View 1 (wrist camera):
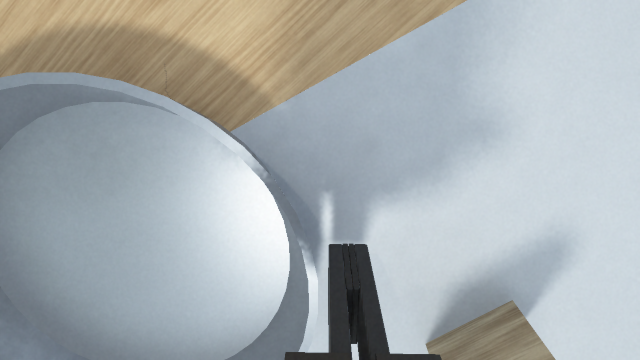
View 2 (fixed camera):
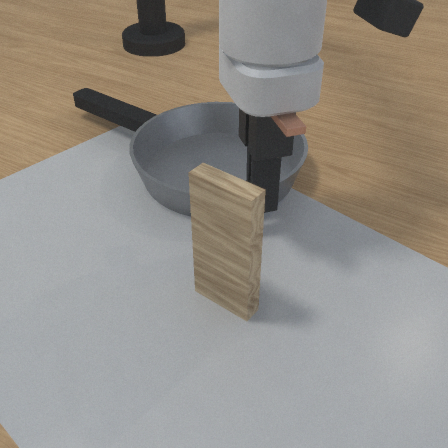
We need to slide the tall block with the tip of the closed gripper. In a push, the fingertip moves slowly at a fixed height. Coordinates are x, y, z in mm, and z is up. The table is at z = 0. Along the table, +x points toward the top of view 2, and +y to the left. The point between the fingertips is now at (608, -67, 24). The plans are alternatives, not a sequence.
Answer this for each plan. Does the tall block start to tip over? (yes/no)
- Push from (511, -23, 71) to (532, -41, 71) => yes
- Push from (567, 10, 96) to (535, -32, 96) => yes
